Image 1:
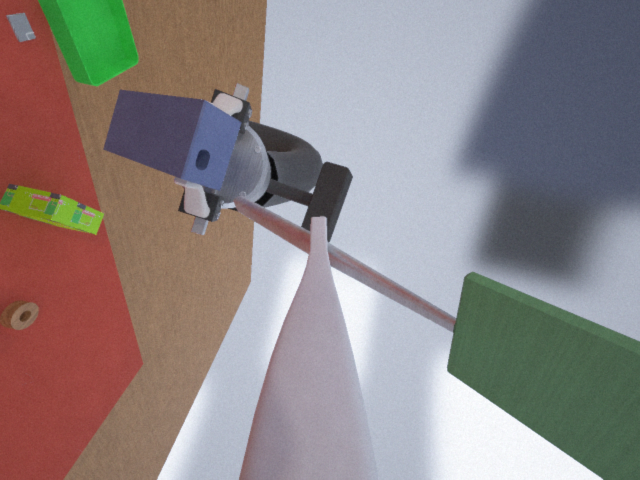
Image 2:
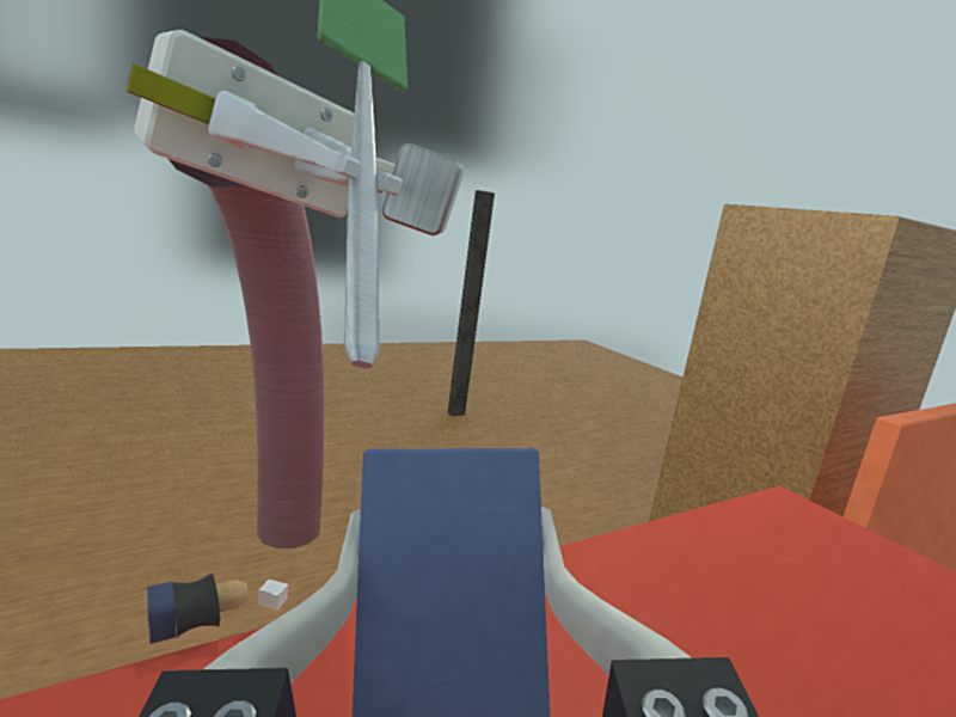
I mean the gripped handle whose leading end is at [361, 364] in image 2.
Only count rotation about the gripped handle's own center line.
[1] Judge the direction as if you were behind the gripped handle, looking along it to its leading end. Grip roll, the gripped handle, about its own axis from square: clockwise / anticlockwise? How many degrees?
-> 1 deg anticlockwise
